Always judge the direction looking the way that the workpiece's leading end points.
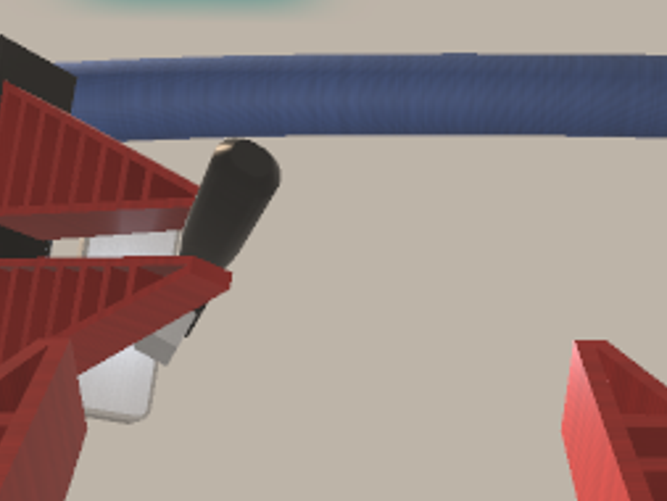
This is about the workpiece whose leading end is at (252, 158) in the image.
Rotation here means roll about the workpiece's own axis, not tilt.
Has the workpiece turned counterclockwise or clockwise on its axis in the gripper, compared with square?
Counterclockwise
